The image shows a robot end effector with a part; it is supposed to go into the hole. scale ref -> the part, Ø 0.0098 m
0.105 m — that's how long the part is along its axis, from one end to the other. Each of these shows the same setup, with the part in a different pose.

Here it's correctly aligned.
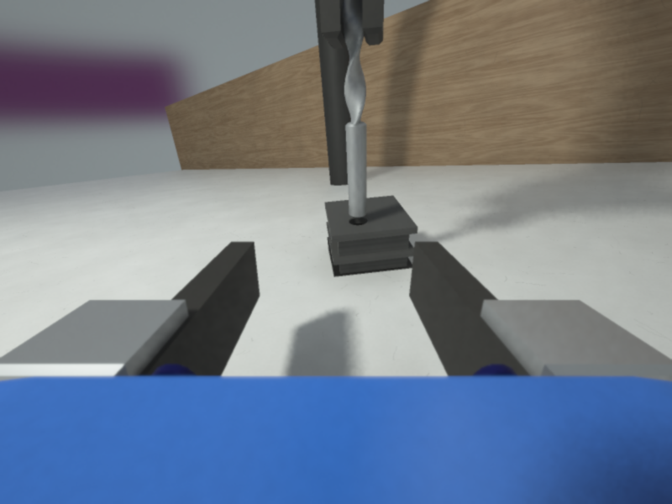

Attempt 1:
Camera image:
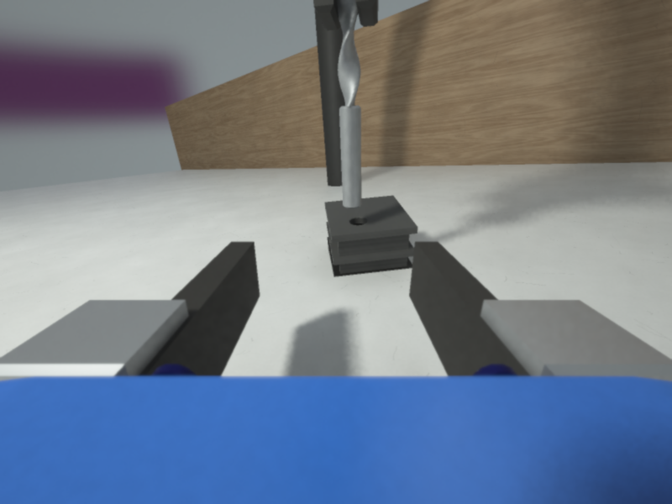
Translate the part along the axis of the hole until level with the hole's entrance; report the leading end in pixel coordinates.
(352, 225)
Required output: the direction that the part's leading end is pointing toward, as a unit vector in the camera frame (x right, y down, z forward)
[0.05, 0.88, 0.47]

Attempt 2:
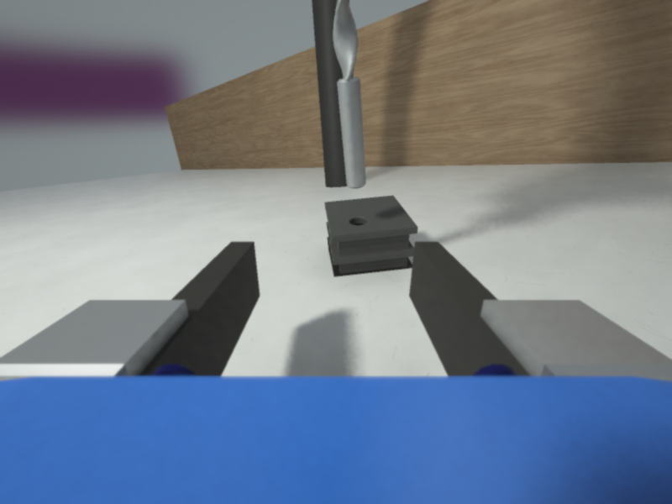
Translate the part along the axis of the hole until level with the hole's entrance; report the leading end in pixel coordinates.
(357, 224)
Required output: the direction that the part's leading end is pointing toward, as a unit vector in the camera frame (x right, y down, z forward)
[0.11, 0.82, 0.56]
